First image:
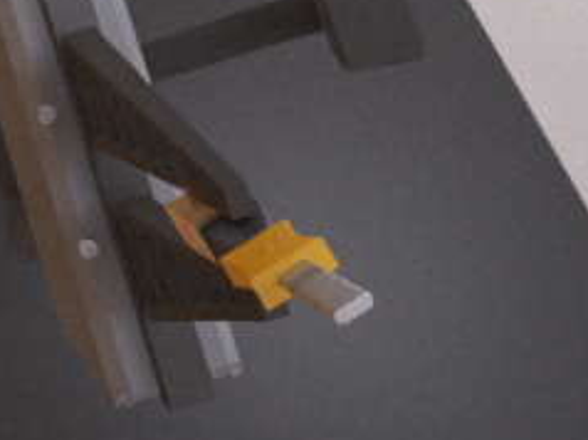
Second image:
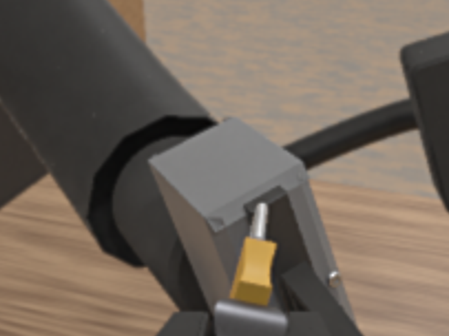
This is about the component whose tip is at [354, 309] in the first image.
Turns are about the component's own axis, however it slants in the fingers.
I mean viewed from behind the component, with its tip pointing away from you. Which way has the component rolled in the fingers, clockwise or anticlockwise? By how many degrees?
15° clockwise
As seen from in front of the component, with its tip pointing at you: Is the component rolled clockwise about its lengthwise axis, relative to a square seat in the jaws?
No
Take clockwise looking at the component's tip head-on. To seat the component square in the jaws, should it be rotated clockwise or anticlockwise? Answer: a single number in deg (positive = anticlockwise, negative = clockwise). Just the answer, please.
-15
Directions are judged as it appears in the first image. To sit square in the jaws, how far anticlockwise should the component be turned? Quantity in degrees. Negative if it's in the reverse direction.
-15
